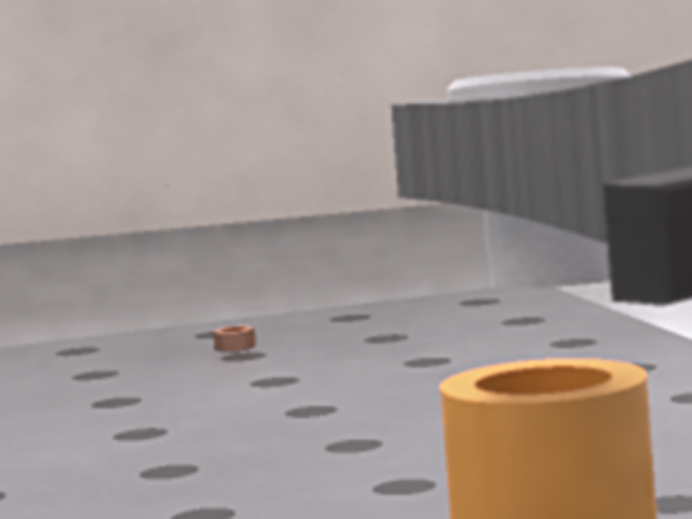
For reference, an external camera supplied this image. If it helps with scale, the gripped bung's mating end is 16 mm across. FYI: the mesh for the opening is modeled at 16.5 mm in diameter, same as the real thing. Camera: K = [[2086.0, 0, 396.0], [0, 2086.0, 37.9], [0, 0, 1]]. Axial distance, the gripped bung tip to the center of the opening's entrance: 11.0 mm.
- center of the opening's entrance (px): [543, 379]
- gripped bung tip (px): [554, 284]
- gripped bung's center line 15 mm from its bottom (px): [544, 158]
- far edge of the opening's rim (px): [542, 366]
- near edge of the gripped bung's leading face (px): [555, 287]
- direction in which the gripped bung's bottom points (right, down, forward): [0.07, 0.99, -0.08]
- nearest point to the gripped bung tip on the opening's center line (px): [536, 288]
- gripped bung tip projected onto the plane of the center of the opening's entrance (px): [561, 375]

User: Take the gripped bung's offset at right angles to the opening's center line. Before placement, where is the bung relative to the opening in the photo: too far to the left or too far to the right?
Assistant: It's too far to the right.

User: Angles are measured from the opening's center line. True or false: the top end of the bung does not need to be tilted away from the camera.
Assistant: True

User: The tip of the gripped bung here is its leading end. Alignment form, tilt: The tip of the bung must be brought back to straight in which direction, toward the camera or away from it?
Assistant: The tip must be brought back 7° away from the camera.
